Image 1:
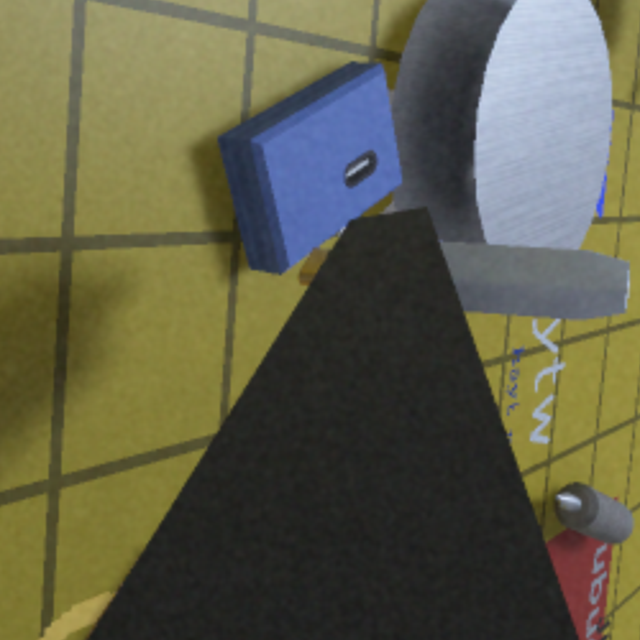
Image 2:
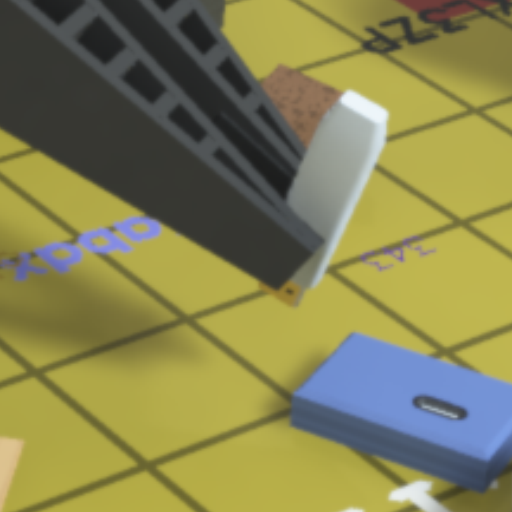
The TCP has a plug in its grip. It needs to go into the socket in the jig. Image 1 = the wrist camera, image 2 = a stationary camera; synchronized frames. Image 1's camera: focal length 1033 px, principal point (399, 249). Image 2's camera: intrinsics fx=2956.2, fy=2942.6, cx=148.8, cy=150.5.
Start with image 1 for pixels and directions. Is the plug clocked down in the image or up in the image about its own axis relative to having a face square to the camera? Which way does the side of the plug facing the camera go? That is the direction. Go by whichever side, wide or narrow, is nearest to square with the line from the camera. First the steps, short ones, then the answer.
Across its tip, its midline runs from (305, 259) to (307, 272)
Square to the camera, that would run from (307, 257) to (306, 274)
So it's rolled about 35° down in the image
=> Down
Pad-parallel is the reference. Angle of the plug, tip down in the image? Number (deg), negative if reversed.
-6
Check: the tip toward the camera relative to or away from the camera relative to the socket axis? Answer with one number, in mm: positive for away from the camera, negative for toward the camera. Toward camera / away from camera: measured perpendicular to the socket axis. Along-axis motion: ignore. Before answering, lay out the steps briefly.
Image 1: tip at (306, 266), socket at (360, 168)
Image 2: tip at (278, 295), socket at (440, 407)
Let g be the gap along the axis, d the offset away from image 1's camera, and s the offset downward in image 1
s ≈ 17.1 mm
In image 1 it looks -6.6 mm out along the axis: 0.82 g + 0.58 d - 0.03 s = -6.6
In image 2 it looks 16.4 mm out along the axis: 0.83 g - 0.43 d - 0.35 s = 16.4
Solving: g = 12.4 mm, d = -28.1 mm
=> -28.1
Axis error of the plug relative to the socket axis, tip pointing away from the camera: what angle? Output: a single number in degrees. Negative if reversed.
-18
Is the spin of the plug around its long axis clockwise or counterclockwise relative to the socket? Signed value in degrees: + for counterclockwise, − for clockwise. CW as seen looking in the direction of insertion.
4
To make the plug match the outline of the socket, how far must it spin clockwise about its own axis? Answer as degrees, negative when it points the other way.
4
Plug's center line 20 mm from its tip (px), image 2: (313, 218)
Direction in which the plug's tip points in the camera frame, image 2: [-0.28, 0.71, 0.65]
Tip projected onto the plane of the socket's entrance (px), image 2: (273, 353)
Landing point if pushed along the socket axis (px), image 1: (244, 255)
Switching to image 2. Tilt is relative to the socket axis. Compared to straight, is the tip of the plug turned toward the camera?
No
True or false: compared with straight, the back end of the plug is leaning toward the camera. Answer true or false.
true
